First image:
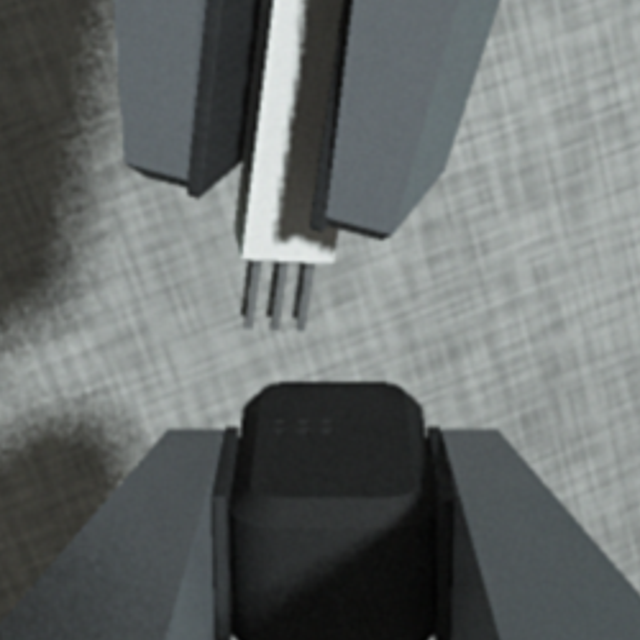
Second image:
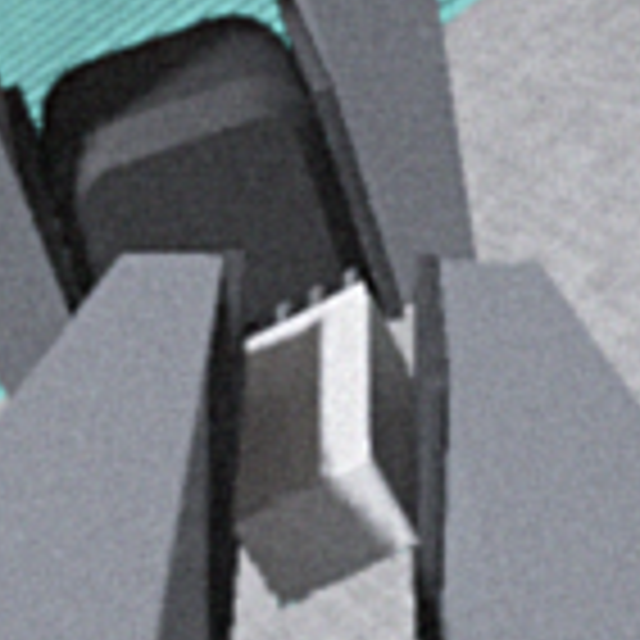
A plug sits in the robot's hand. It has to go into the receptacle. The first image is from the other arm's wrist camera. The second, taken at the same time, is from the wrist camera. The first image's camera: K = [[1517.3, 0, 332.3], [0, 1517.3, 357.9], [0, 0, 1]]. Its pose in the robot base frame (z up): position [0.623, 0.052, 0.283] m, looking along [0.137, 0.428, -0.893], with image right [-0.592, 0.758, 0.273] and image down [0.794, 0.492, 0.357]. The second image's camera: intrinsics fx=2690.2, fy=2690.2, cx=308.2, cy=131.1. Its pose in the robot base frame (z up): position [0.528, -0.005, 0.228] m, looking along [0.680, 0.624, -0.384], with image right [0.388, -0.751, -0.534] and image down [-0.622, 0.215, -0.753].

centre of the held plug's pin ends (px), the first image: (272, 321)
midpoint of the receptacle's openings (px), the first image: (303, 426)
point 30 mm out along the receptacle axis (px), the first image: (301, 145)
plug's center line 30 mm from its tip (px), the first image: (314, 19)
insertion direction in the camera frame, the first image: [0.00, 0.94, 0.35]
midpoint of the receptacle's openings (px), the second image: (291, 332)
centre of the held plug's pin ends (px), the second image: (327, 308)
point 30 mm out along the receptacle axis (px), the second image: (366, 543)
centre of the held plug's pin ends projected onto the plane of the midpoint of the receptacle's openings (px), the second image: (293, 219)
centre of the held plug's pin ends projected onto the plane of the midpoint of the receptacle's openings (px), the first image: (274, 460)
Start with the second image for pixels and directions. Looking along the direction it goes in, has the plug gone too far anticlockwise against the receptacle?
Yes
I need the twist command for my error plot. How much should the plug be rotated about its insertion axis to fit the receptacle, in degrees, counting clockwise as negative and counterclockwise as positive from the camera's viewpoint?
-11.2°
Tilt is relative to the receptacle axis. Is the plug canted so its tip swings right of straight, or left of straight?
Right
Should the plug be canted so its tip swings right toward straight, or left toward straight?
Left
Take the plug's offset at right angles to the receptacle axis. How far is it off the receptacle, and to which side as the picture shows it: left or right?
3 mm to the right
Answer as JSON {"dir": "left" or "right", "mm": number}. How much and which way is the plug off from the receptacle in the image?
{"dir": "right", "mm": 3}
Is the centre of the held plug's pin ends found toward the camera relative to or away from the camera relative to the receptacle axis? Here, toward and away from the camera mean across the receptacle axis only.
toward
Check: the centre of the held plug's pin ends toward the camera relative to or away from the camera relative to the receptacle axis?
toward
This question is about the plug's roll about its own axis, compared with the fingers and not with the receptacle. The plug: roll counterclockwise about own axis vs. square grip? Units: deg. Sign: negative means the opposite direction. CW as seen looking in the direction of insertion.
29.3
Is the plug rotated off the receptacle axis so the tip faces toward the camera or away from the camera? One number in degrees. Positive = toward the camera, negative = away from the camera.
-8.5
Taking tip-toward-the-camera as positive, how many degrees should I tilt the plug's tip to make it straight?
8.5 degrees
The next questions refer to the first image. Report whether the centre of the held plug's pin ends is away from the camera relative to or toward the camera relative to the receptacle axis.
toward
